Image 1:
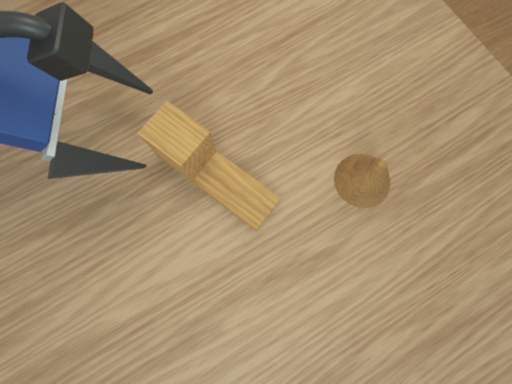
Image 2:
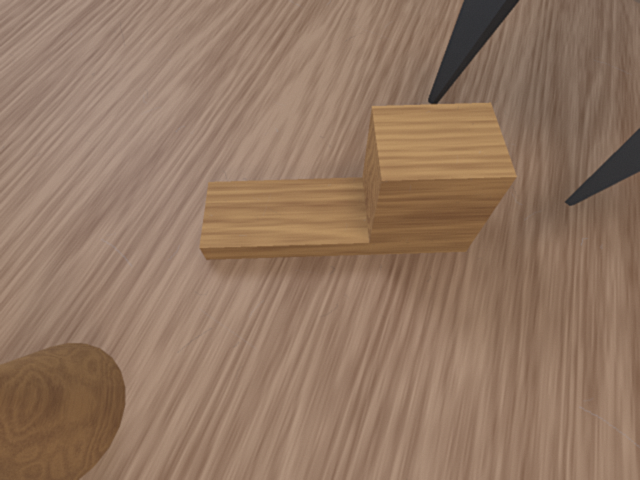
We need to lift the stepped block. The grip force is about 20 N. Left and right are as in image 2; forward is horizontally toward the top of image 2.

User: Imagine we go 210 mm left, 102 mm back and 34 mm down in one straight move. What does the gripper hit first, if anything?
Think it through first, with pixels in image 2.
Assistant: Path of the gripper's tip: [493, 150] to [38, 382]
Height above the table: 49 mm to 14 mm
Nothing is in the way.
Answer: Nothing
